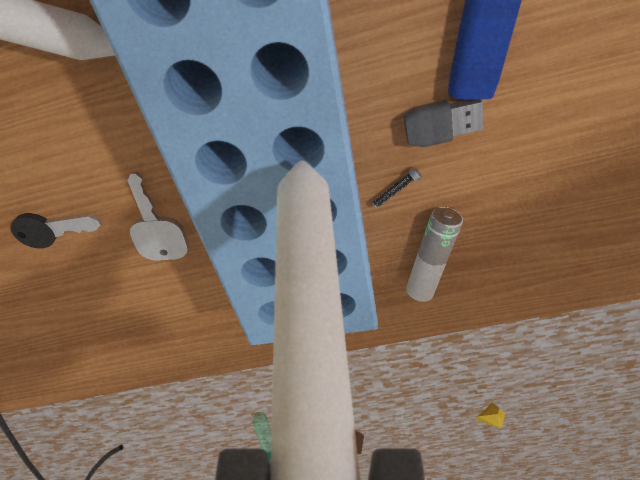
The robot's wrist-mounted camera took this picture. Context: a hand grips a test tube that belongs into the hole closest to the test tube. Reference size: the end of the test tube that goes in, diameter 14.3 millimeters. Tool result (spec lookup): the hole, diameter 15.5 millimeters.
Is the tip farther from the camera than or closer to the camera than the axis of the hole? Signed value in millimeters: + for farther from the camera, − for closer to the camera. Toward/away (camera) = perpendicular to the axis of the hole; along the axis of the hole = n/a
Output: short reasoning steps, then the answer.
Tip at (302, 165), hole at (298, 150)
Gap along the axis ≈ 2.9 mm
Pushed straight in, it lands at (302, 160)
Its miss has a component of 10.3 px farther from the camera
Scale that way ≈ 2.9 px/mm
Offset = 10.3 / 2.9 = 3.6 mm
Final answer: 3.6

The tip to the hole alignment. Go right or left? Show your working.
Tip at (302, 165), hole at (298, 150)
Gap along the axis ≈ 2.9 mm
Pushed straight in, it lands at (302, 160)
Its miss has a component of 3.8 px right
Scale that way ≈ 3.34 px/mm
Offset = 3.8 / 3.34 = 1.1 mm
Final answer: Left

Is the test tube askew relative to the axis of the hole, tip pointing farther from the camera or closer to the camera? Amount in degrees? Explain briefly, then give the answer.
Tip at (302, 165)
50 mm back along its center line: (307, 293)
If it were straight, that would be at (300, 289)
The difference has a component of 3.9 px farther from the camera
At about 3.09 px/mm, that's 3.9 / 3.09 = 1.3 mm
Its tail end leans asin(1.3 / 50) = 1° that way, so its tip points closer to the camera
Final answer: 1° closer

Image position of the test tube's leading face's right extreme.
(308, 165)

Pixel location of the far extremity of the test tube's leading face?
(301, 170)

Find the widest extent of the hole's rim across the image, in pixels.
52

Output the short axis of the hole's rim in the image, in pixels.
45

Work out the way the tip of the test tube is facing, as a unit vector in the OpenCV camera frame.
[-0.05, -0.68, 0.73]

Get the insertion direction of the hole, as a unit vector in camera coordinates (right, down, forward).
[-0.02, -0.66, 0.75]
